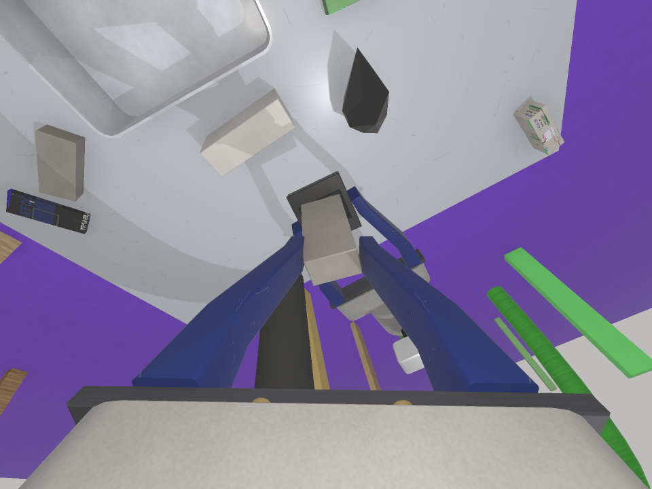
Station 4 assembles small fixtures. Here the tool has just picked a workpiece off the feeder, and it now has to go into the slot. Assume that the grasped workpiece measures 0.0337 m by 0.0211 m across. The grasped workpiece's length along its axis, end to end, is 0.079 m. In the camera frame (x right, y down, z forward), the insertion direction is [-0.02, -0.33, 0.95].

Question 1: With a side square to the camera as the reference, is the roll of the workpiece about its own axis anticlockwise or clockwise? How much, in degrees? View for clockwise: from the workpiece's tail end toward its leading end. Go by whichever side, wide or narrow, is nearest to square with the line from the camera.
6° anticlockwise
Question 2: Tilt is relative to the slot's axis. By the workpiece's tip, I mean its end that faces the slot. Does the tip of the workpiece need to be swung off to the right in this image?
Yes.
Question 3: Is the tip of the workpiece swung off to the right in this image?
No.
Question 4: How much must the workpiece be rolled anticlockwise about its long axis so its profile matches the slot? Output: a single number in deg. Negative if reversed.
9
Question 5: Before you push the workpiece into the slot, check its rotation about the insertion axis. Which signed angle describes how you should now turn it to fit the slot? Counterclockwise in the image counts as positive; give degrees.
+9°
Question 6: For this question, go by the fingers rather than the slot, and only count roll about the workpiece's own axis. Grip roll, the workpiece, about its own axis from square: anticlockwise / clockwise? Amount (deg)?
14° anticlockwise
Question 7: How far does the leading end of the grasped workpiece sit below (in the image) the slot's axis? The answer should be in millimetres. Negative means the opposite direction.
-5.1
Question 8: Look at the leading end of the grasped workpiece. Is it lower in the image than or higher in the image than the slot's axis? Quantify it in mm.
5.1 mm higher
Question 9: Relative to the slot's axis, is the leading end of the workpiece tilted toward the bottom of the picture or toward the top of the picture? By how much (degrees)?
16° up
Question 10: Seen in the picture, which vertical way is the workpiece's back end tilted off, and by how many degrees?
Down, 16°
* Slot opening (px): (325, 212)
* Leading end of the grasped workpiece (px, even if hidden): (323, 209)
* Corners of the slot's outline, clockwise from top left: (300, 209), (338, 191), (349, 216), (312, 233)
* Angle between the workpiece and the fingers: 16°
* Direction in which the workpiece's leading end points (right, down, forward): [-0.09, -0.57, 0.81]
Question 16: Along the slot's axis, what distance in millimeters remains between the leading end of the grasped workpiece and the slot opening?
Unclear from nearly end-on: roughly 0 to 18 mm. A look from the side would settle it.
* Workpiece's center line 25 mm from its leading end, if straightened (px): (323, 216)
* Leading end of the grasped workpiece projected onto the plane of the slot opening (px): (323, 207)
